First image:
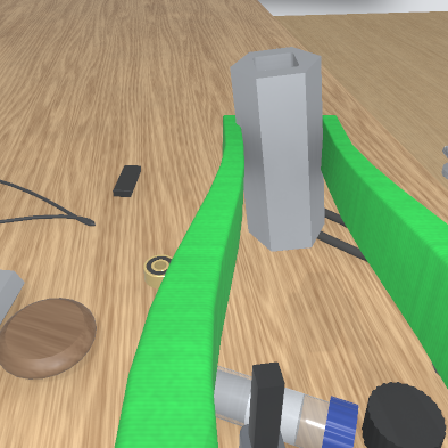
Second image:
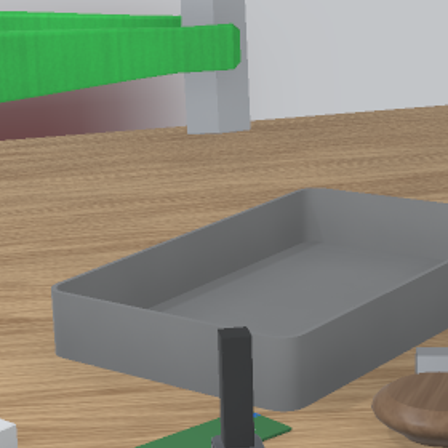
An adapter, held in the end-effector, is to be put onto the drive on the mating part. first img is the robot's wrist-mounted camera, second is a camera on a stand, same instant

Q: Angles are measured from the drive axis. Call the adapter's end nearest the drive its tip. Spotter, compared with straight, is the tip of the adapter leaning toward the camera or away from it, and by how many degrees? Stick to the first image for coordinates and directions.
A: Away from the camera, 2.2°
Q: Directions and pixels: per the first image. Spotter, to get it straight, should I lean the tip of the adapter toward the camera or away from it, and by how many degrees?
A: Toward the camera, 2.2°
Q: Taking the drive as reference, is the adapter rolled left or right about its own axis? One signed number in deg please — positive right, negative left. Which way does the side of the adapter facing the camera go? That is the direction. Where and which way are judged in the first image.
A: -8.2
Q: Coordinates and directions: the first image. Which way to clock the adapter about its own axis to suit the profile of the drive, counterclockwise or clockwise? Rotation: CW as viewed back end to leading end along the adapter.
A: counterclockwise
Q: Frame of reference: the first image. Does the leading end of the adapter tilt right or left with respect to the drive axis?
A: right
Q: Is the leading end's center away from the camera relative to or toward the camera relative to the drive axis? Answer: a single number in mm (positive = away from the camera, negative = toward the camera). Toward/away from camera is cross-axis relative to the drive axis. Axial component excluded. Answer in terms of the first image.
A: -3
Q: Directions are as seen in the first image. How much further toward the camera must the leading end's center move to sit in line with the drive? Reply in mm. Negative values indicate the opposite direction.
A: -3
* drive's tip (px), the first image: (268, 374)
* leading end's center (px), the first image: (286, 228)
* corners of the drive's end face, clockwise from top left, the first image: (252, 364), (278, 361), (285, 385), (258, 388)
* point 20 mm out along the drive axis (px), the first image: (272, 333)
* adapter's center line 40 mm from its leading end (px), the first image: (277, 98)
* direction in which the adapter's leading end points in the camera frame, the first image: [0.13, 0.87, 0.47]
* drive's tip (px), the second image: (234, 332)
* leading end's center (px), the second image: (218, 130)
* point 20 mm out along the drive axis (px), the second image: (232, 271)
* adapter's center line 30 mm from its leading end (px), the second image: (213, 29)
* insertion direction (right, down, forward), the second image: [0.09, 0.94, 0.32]
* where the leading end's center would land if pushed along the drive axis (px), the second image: (225, 333)
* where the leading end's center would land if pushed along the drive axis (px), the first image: (272, 382)
